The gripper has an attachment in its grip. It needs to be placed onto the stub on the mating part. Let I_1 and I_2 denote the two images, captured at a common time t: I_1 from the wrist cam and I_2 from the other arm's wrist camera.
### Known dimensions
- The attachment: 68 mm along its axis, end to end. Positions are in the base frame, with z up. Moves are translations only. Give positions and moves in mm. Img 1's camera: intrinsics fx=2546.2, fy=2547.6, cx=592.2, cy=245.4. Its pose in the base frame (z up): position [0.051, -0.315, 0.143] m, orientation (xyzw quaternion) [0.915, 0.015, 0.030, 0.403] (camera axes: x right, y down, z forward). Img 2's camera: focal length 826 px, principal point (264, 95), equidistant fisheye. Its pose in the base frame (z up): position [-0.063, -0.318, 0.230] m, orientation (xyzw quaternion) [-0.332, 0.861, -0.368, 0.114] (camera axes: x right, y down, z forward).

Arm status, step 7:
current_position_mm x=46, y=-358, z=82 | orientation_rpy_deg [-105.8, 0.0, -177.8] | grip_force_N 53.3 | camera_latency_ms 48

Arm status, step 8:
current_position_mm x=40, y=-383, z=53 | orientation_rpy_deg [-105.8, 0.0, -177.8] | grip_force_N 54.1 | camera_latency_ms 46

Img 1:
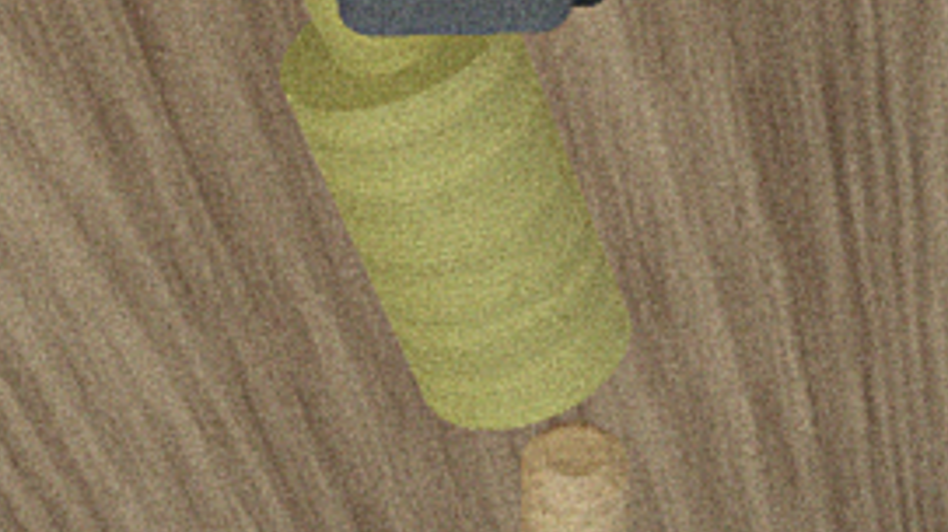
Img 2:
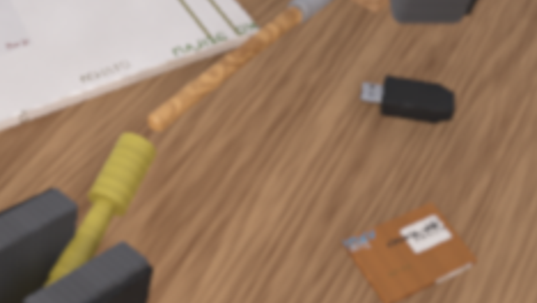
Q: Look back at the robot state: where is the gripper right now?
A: x=40, y=-383, z=53

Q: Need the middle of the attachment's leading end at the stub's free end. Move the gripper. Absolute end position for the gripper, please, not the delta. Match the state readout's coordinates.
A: x=43, y=-391, z=53
